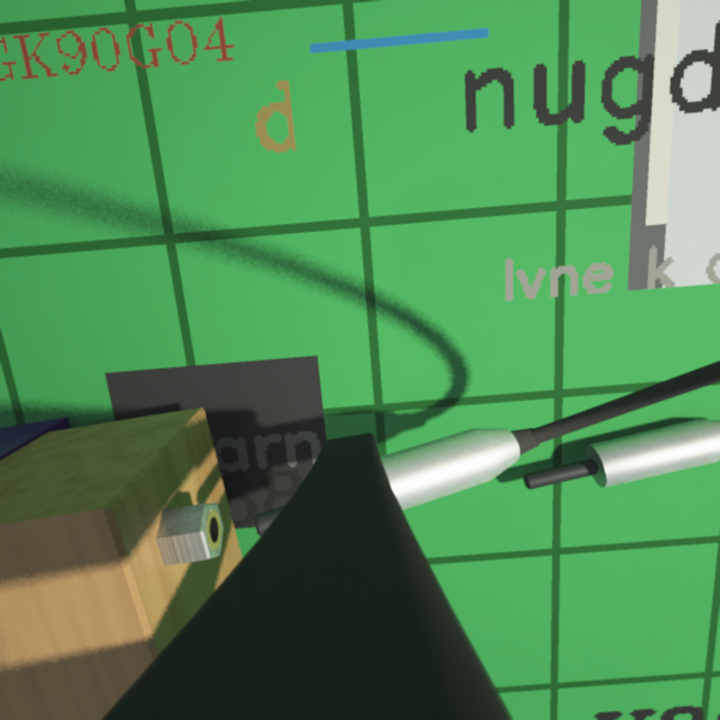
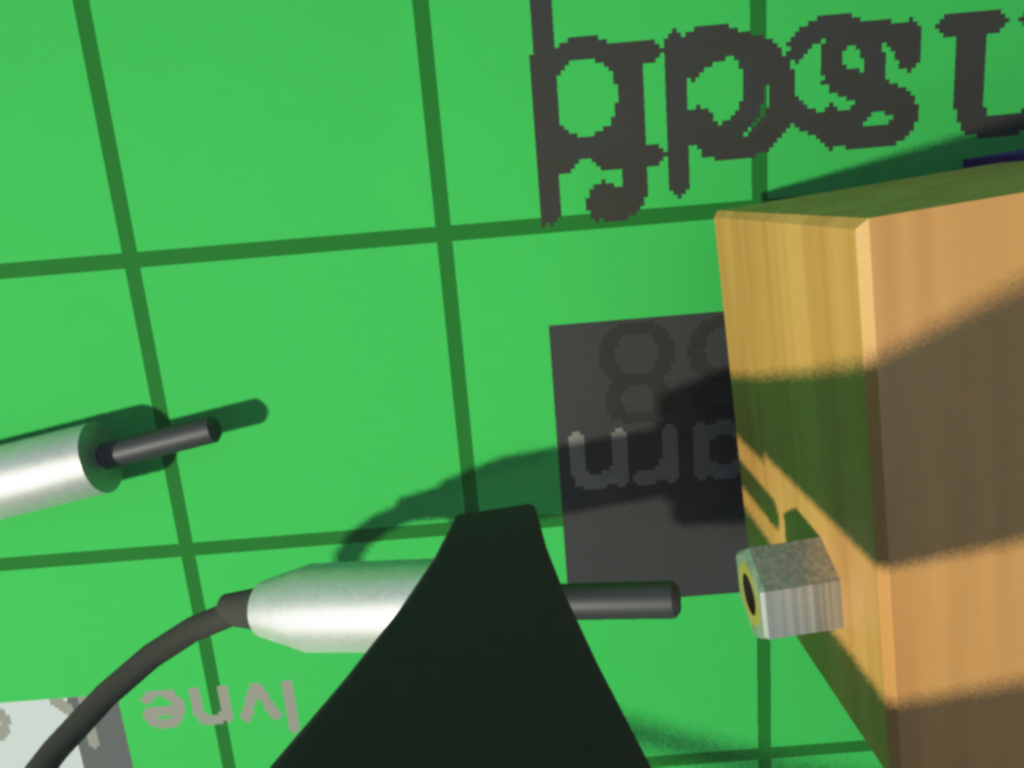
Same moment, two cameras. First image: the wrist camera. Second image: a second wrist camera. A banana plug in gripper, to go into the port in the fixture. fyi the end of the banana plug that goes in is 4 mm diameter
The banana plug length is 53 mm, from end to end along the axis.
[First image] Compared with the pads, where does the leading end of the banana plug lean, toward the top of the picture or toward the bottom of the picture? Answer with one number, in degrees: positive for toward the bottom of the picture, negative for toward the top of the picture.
1
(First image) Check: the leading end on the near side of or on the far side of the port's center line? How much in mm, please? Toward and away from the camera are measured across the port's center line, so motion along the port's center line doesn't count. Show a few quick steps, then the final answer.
The first image: leading end at [255, 526], port at [214, 529]
The second image: leading end at [679, 599], port at [749, 594]
Let g be the gap along the axis, d the offset away from the first image's camera, and s the offset downward in the first image
s ≈ 0.6 mm
In the first image it looks 7.1 mm out along the axis: 0.94 g + 0.35 d = 7.1
In the second image it looks -0.6 mm across the axis (down is positive): -0.87 d - 0.48 s = -0.6
Solving: g = 7.4 mm, d = 0.4 mm
Answer: Far side, 0.4 mm
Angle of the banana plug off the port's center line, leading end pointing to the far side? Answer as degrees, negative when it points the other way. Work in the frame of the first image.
-14
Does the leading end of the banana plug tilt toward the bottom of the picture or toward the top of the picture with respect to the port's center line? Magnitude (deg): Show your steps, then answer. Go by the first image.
Leading end at [255, 526]
50 mm back along its center line: [498, 448]
If it were straight, that would be at [533, 484]
The difference has a component of 42.8 px toward the top of the picture
At about 5.45 px/mm, that's 42.8 / 5.45 = 7.9 mm
Its rear end leans asin(7.9 / 50) = 9° that way, so its leading end points toward the bottom of the picture
Answer: Down, 9°
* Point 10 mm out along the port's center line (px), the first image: [268, 521]
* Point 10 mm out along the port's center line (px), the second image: [657, 608]
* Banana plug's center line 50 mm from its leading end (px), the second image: [282, 607]
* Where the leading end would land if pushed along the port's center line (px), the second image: [748, 588]
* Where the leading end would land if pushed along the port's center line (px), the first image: [214, 532]
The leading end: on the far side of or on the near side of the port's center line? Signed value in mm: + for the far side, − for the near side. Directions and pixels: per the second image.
-0.3
